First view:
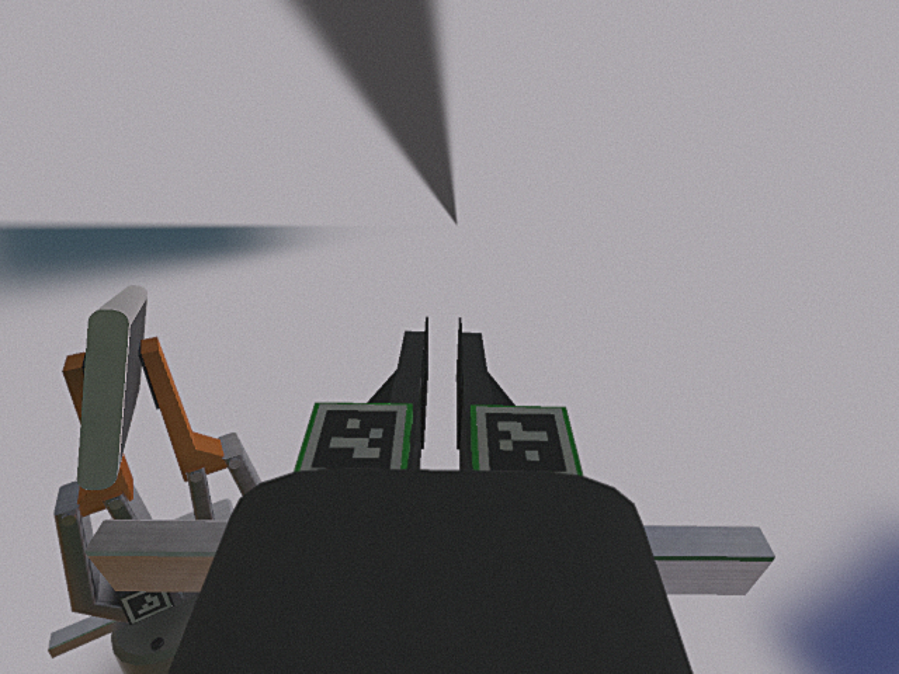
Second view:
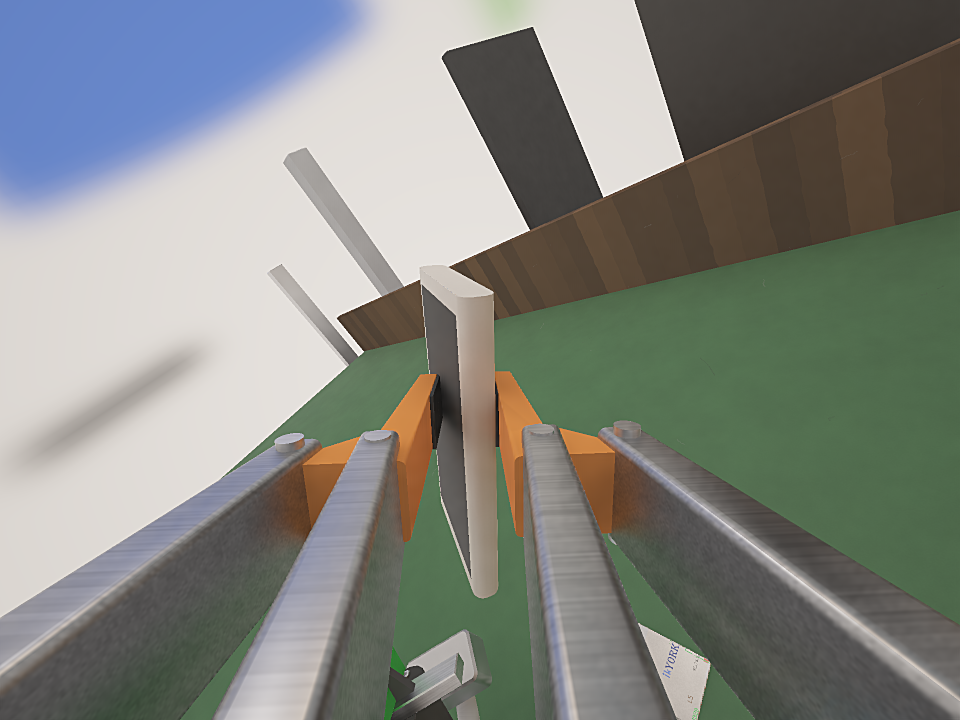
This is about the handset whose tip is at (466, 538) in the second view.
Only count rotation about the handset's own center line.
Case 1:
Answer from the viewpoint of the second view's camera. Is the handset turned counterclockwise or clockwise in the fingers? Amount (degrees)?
counterclockwise, 18 degrees
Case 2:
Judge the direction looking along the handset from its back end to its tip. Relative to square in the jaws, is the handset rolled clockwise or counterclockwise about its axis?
counterclockwise
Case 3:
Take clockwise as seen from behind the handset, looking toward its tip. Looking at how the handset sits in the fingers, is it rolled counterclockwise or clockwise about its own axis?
counterclockwise
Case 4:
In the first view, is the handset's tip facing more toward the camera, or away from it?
toward
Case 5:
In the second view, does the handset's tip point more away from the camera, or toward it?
away
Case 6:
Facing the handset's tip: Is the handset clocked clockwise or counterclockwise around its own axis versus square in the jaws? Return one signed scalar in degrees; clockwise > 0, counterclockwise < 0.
18
